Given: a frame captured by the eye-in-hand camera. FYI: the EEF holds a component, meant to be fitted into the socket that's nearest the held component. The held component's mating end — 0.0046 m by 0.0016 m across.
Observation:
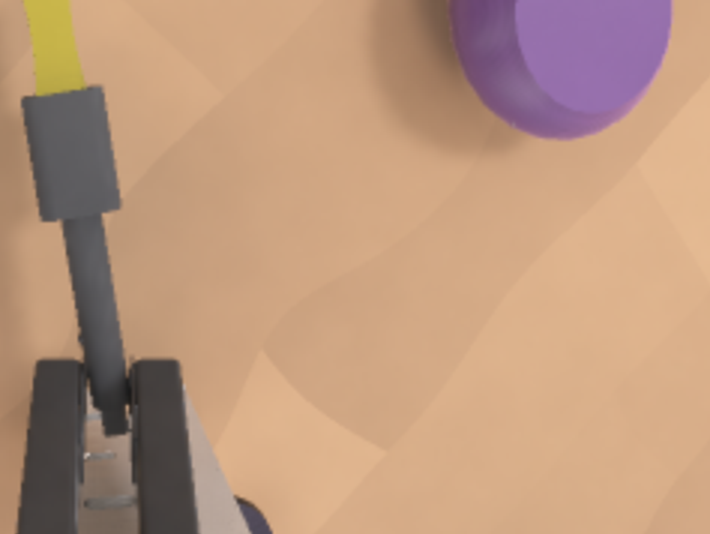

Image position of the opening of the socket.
(100, 456)
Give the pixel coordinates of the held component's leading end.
(117, 434)
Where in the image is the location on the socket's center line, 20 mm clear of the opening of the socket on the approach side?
(97, 355)
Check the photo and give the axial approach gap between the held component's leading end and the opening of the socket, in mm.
5.1 mm
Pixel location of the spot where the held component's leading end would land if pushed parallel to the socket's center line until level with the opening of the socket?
(117, 458)
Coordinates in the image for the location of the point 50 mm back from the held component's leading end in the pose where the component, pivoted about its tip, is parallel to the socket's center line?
(110, 154)
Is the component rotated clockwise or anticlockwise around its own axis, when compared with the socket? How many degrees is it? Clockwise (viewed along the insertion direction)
Unclear from this view: somewhere between 18 degrees clockwise and 36 degrees anticlockwise. I'd look again from closer, or from another side.
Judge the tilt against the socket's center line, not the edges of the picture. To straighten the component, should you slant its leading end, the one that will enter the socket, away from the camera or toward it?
away
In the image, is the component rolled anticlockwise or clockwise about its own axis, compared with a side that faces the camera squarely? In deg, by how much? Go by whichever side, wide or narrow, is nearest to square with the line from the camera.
Hard to tell from this view: somewhere between 40 degrees clockwise and 14 degrees anticlockwise. A closer look or another angle would help.
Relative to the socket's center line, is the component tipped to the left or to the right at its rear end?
Left
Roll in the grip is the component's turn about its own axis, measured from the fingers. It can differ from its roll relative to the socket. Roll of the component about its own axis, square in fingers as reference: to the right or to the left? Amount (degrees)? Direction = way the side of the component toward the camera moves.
Hard to tell from this view: somewhere between 23 degrees left and 31 degrees right. I'd look again from closer, or from another side.
